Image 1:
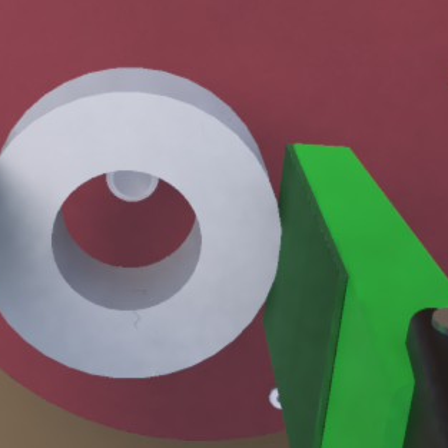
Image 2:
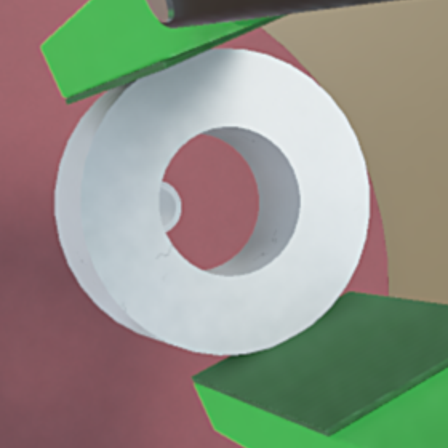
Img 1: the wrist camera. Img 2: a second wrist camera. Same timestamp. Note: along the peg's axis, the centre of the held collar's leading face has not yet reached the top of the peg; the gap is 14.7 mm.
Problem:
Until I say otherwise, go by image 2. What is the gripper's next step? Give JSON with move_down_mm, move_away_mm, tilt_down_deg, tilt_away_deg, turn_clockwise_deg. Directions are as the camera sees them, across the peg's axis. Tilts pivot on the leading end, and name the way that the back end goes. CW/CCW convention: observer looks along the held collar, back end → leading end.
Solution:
{"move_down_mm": 0.6, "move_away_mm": -0.8, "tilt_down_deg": 0, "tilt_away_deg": 0, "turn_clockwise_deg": 0}
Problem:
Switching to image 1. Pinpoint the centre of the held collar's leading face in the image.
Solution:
[128, 204]
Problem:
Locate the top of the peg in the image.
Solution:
[132, 178]
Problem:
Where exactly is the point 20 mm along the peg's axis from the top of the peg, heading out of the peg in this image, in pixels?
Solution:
[128, 225]
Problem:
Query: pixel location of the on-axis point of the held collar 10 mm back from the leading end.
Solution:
[126, 230]
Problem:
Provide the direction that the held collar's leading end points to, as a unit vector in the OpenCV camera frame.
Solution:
[0.10, -0.36, 0.93]
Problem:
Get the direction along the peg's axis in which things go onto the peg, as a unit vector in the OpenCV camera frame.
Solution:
[0.10, -0.36, 0.93]
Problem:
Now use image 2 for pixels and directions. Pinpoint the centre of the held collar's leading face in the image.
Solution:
[194, 202]
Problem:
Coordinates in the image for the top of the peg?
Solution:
[157, 207]
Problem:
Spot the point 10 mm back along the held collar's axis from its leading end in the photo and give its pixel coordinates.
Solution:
[219, 201]
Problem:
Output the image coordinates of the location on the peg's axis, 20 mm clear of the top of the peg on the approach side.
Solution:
[201, 206]
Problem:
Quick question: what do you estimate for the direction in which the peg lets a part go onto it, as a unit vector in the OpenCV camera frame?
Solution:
[-0.37, 0.02, 0.93]
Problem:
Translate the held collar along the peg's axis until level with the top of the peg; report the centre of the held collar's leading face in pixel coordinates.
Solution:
[162, 203]
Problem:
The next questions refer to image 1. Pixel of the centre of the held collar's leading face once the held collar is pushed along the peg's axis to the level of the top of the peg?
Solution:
[131, 172]
